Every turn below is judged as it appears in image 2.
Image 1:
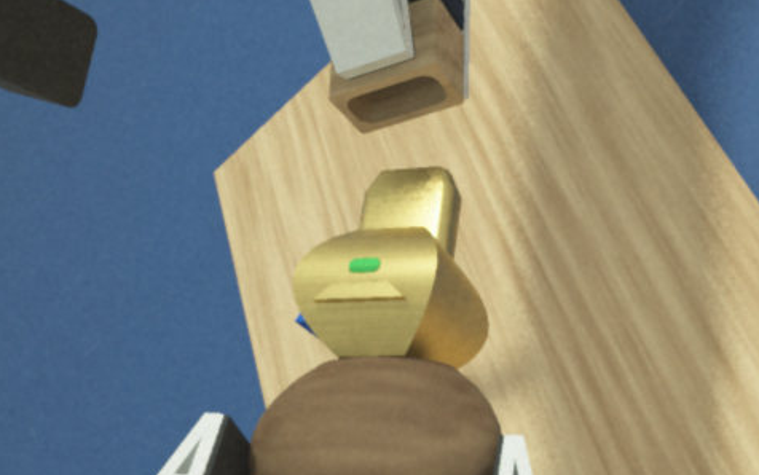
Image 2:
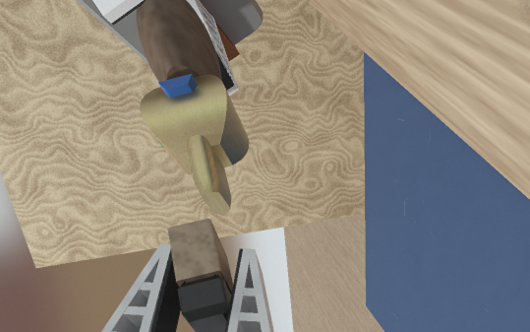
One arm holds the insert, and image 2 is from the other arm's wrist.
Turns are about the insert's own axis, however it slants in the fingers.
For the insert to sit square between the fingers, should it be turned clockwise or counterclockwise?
counterclockwise
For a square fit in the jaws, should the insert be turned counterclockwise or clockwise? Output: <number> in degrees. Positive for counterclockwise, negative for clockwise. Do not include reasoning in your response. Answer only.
14
